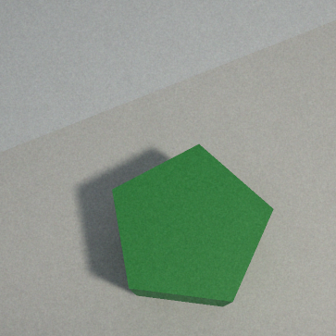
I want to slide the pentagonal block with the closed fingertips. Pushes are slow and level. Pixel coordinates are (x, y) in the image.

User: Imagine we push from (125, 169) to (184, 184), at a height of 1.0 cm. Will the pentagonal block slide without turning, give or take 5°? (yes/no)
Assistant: no

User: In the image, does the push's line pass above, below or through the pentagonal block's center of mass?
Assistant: Above it

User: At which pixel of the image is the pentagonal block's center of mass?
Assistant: (187, 234)

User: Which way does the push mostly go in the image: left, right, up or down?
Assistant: right
